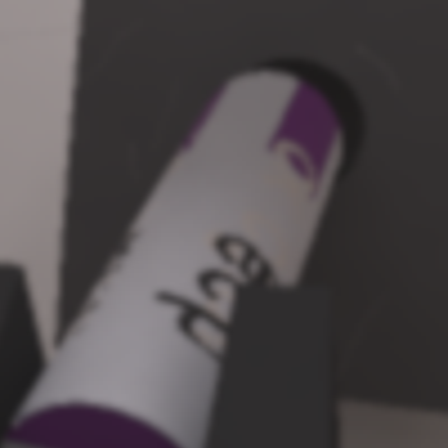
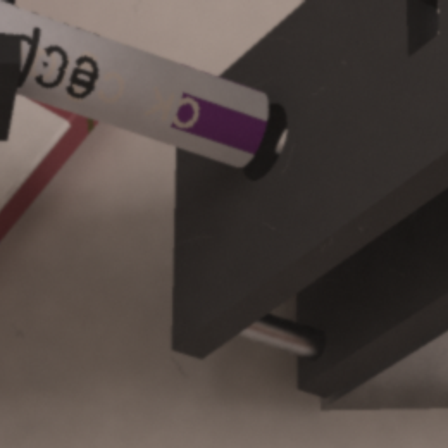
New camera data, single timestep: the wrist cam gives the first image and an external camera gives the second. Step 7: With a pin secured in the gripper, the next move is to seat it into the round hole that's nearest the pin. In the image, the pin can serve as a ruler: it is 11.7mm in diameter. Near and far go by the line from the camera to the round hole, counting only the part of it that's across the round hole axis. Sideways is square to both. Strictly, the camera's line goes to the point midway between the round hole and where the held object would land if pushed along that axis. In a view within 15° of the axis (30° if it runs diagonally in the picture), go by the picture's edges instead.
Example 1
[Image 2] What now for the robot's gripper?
Swing the pin's back end 2.2° up in the image and 6.5° closer to the camera, pivoting on its tip. Move the pin 0.9 mm down in the image and 1.4 mm closer to the camera. Then slide it straight in.
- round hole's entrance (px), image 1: (294, 126)
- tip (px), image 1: (270, 137)
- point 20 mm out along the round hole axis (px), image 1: (260, 209)
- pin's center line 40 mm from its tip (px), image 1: (142, 407)
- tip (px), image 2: (249, 129)
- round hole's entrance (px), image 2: (264, 141)
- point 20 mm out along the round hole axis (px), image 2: (149, 97)
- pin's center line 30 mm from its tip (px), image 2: (64, 66)
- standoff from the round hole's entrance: 2.2 mm
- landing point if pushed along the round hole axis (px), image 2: (262, 134)
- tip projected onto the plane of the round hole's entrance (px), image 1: (274, 129)
